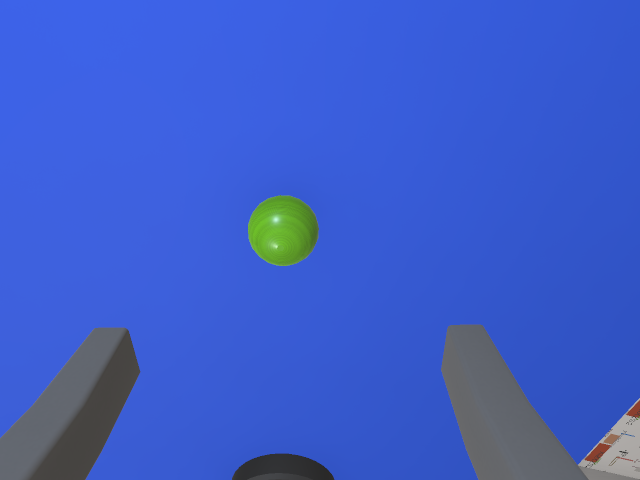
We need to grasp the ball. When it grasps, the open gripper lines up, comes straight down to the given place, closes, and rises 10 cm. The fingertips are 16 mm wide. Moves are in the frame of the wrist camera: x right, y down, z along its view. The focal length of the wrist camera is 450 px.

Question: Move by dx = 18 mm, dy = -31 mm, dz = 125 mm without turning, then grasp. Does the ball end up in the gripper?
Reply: No.
